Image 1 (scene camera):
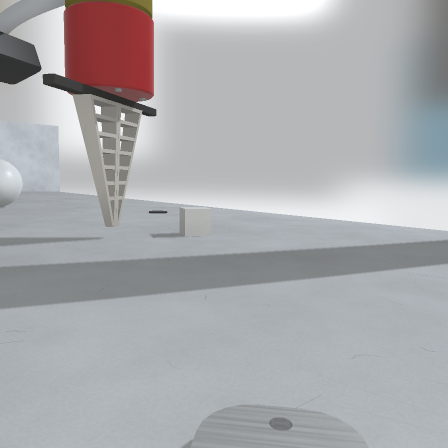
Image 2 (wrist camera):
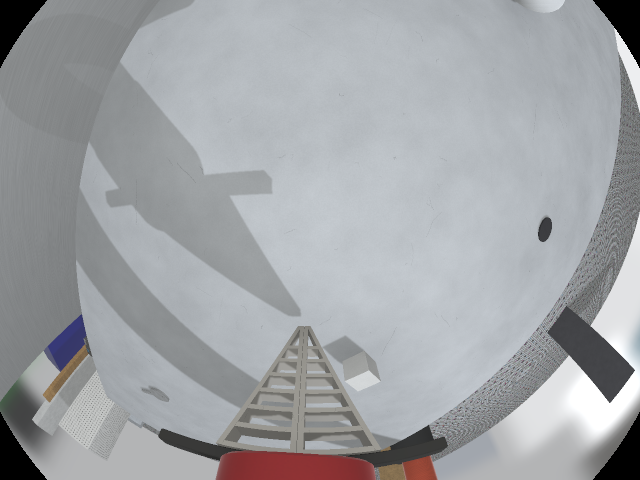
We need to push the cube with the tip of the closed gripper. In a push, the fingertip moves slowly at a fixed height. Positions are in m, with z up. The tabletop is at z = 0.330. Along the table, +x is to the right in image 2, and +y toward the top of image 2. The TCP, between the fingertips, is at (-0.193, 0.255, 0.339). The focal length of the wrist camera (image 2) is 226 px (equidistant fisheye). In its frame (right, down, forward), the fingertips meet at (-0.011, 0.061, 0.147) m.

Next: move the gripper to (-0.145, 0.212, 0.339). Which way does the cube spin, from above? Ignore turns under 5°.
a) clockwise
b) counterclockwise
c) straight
a

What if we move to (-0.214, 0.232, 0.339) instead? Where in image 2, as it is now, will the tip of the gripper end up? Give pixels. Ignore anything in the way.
(277, 350)

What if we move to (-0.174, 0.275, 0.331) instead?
(331, 298)

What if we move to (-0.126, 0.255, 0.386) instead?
(420, 375)

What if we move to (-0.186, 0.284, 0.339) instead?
(314, 294)
